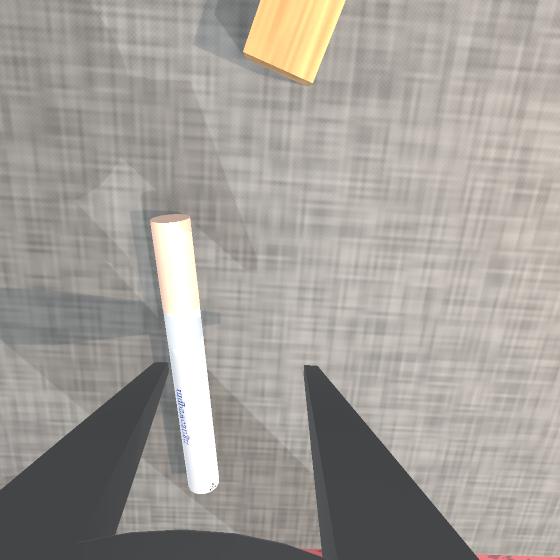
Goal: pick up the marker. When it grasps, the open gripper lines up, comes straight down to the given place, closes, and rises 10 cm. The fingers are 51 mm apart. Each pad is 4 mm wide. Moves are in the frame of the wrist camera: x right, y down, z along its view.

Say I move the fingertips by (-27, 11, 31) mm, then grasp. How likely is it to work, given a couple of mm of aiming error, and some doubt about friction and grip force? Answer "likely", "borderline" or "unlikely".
unlikely

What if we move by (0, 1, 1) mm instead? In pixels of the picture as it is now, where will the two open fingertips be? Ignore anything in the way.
(169, 368) and (303, 371)

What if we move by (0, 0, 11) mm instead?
(175, 361) and (302, 363)

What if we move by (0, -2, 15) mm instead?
(176, 353) and (300, 356)
